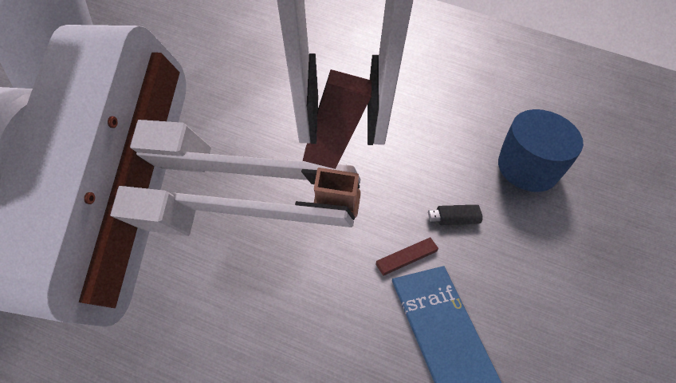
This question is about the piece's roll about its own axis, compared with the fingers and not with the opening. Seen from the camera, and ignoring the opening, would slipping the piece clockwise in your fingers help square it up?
No
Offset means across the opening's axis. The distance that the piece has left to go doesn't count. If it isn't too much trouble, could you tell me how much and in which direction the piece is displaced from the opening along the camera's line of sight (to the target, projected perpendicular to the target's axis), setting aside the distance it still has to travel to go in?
2.3 mm away from the camera
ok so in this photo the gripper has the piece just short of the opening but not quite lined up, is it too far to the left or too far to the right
too far to the left
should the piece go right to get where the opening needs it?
yes
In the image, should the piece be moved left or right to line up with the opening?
Right
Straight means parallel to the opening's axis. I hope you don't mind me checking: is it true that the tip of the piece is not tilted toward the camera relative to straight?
No
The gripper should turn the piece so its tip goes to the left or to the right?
So the tip goes to the right.
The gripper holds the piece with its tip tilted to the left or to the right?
The tip is tilted to the left.
